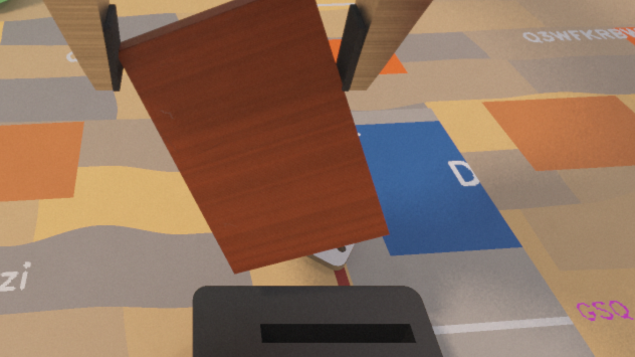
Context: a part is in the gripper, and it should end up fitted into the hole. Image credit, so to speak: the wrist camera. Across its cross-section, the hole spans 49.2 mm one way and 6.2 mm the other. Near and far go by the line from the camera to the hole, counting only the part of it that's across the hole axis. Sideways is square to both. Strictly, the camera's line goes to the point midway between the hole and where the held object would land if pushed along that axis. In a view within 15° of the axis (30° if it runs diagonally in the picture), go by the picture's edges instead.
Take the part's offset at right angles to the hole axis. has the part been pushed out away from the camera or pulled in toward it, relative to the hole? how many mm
pushed out away from the camera, 7 mm
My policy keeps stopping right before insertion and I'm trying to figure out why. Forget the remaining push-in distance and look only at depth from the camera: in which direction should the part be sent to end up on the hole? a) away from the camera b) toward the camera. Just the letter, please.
b
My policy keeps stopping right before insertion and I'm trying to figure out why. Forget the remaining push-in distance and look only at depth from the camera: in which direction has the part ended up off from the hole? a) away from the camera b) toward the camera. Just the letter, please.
a
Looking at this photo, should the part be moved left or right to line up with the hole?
It should be moved right.
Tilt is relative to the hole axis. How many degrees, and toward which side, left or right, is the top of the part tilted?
24 degrees, left
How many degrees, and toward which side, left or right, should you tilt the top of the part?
24 degrees, right
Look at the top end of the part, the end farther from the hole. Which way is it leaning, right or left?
Left
